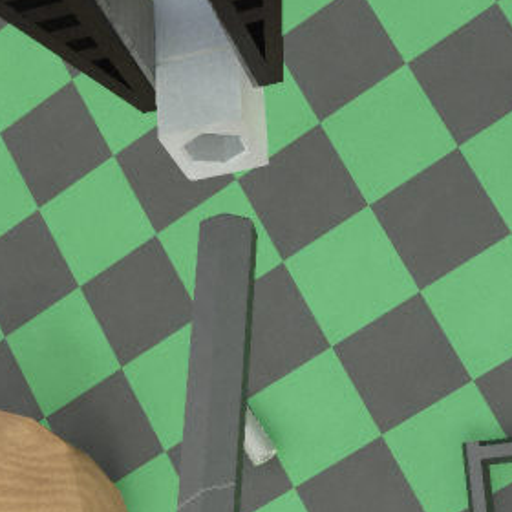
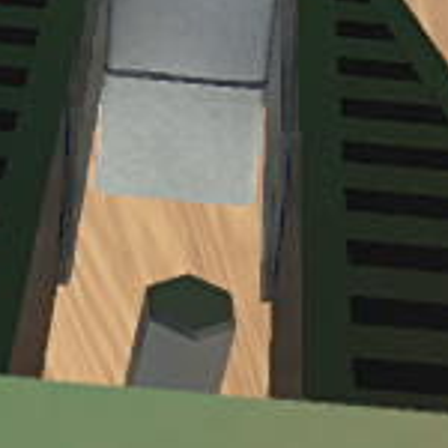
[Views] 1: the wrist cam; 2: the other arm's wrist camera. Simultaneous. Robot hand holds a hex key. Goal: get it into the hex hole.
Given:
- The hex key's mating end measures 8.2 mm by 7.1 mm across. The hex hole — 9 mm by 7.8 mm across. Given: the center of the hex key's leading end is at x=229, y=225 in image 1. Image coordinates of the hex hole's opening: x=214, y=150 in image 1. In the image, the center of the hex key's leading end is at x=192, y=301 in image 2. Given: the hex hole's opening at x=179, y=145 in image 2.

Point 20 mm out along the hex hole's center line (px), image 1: x=222, y=282
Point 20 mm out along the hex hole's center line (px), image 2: x=160, y=338
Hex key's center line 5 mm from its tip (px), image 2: x=180, y=350
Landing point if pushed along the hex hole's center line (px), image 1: x=223, y=137

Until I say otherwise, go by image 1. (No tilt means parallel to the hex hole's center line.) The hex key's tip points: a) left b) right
b
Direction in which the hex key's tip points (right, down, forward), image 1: [0.06, -0.95, 0.31]

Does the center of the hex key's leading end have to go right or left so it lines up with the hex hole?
Left

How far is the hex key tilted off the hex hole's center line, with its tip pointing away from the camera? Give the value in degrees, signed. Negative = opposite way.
1

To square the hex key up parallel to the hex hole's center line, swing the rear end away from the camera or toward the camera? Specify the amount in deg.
1° away
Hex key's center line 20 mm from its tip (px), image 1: x=219, y=364

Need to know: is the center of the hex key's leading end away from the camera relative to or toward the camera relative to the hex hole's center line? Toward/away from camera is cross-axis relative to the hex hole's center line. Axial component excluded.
Toward

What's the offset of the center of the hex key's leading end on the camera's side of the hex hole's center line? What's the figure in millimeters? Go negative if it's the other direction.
3
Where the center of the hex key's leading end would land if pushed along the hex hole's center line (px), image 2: x=206, y=170
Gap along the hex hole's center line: 13 mm

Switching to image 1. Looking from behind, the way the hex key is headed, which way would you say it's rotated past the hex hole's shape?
Clockwise.

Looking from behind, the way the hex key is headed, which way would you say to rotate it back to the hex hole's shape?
Counterclockwise.
